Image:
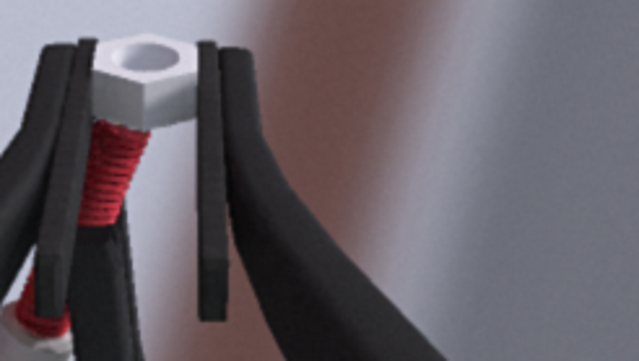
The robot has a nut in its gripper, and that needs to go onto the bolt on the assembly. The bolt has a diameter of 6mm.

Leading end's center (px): [145, 105]
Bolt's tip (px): [124, 121]
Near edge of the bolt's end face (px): [120, 130]
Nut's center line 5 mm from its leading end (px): [145, 58]
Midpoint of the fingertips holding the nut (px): [147, 61]
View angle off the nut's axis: 63°
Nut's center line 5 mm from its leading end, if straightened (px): [164, 59]
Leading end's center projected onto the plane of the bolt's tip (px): [134, 131]

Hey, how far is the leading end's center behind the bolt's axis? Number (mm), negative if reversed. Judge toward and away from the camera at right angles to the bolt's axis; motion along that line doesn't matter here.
-1.6

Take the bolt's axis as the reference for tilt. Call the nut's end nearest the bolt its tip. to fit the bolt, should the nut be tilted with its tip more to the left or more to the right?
left

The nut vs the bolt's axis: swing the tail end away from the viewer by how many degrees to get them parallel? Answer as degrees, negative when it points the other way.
10
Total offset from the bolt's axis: 2.0 mm
